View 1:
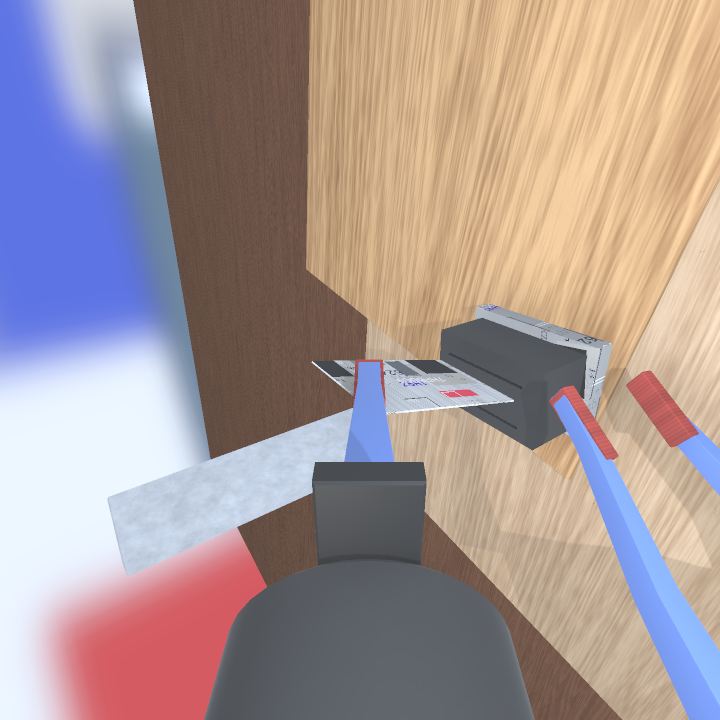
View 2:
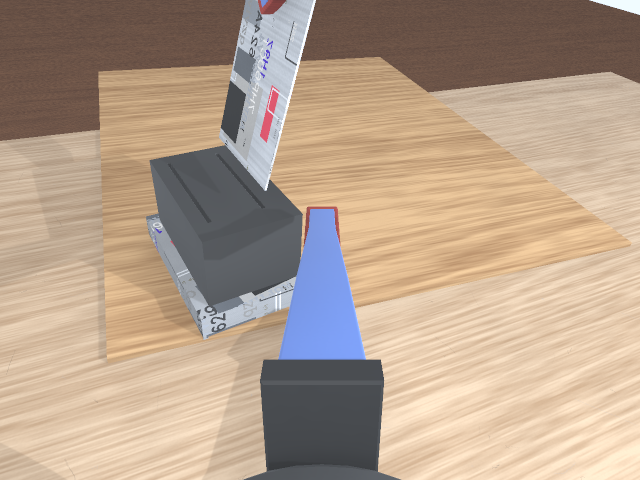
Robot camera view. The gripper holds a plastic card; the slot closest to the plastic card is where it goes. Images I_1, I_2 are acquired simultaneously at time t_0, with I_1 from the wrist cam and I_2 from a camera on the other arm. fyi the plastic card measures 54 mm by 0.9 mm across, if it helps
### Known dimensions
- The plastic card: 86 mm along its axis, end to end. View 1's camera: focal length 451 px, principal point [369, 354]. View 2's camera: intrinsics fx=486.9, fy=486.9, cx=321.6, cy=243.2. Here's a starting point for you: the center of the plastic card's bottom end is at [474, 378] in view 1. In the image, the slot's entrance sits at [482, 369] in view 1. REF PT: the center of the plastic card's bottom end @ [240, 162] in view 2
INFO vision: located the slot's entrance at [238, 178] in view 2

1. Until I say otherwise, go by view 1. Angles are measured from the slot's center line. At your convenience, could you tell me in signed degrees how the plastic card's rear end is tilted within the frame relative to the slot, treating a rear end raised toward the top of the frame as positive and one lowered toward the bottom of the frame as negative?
+12°

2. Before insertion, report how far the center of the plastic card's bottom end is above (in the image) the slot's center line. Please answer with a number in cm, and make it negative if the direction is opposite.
-0.3

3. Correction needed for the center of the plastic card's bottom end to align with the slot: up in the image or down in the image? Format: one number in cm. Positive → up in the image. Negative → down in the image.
0.3

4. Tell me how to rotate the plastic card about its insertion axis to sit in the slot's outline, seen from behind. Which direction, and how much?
Counterclockwise, 2 degrees

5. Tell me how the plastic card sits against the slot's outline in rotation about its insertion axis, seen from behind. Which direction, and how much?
Clockwise, 2 degrees

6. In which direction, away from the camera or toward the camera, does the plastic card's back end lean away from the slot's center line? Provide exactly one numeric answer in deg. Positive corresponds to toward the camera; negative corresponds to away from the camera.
9

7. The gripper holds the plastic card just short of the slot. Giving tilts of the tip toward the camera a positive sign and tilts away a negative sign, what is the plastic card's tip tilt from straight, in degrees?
-9°

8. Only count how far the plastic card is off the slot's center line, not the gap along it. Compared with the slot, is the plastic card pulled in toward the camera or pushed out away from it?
Pulled in

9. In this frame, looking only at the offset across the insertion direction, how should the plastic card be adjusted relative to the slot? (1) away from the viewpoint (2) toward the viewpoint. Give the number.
1

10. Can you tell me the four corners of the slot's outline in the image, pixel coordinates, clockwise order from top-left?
[448, 352], [521, 386], [520, 389], [448, 354]

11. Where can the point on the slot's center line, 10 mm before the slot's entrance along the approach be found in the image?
[469, 374]

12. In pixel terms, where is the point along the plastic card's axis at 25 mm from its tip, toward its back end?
[441, 380]

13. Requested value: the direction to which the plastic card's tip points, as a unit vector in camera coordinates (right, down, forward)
[0.80, 0.00, 0.60]

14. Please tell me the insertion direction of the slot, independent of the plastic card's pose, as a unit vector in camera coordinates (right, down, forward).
[0.82, -0.25, 0.51]

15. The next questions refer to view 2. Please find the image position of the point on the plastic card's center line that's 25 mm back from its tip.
[252, 108]

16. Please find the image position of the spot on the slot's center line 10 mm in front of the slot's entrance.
[237, 159]

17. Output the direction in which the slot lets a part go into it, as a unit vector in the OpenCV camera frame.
[-0.06, 0.79, 0.61]

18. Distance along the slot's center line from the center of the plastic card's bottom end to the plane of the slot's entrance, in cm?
1.1 cm

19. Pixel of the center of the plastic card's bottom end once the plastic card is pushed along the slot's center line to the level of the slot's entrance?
[241, 183]

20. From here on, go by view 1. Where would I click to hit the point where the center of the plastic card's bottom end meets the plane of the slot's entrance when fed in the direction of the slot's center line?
[488, 373]
